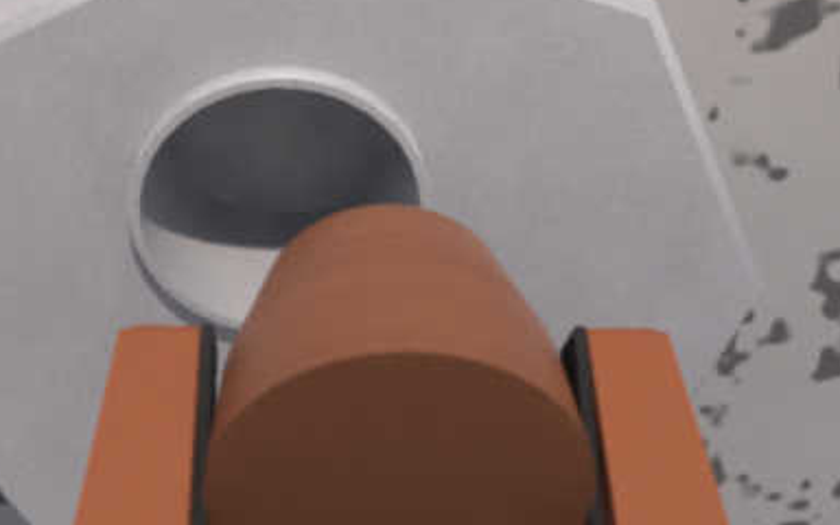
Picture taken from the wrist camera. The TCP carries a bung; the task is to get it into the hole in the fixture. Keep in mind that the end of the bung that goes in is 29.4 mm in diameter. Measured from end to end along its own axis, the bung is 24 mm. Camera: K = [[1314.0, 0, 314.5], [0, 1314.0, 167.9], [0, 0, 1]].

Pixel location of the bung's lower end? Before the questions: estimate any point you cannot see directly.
(384, 302)

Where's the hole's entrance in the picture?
(280, 213)

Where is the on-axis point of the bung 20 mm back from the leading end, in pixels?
(395, 460)

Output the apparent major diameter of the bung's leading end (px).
242 px

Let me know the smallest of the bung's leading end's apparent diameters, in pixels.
186 px

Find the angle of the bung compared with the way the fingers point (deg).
31°

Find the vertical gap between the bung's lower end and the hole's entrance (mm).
18.9 mm

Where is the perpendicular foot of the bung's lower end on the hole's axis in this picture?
(281, 318)

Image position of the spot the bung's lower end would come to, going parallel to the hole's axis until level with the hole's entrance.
(371, 198)

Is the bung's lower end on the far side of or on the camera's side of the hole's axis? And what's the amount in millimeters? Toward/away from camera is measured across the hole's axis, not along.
Camera's side, 1.1 mm

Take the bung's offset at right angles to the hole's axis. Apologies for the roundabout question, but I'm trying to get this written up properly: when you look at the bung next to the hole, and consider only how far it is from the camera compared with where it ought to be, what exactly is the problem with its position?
It's too close to the camera

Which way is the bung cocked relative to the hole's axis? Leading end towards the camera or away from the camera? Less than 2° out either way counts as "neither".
Towards

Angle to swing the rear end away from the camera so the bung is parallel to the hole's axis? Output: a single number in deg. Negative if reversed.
-4

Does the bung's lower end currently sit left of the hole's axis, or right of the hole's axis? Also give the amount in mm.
Right, 9.8 mm

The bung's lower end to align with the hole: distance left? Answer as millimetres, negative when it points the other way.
9.8

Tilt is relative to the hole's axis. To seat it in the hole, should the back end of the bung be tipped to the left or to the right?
right
